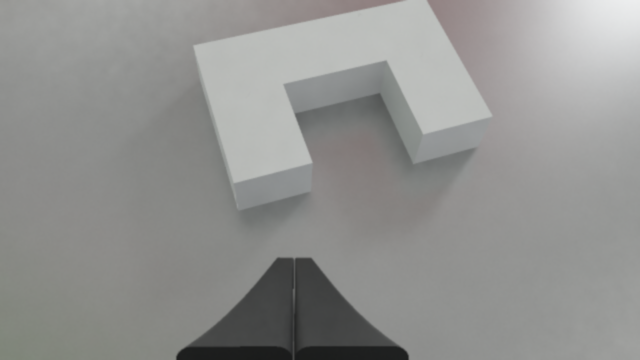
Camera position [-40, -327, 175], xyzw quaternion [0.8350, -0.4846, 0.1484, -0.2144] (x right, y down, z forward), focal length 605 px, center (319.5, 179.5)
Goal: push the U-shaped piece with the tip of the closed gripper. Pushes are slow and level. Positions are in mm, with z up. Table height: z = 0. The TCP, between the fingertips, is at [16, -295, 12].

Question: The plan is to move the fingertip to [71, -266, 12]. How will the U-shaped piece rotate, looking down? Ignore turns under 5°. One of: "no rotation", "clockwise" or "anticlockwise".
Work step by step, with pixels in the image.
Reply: The push goes from [294, 272] to [304, 99].
In the image, it goes mostly up.
The center of mass is at [333, 88]. Projected to the push's height, it's at [334, 82].
The push's line passes left of the center of mass.
Pushing up, left of the center of mass, turns it clockwise.
Answer: clockwise
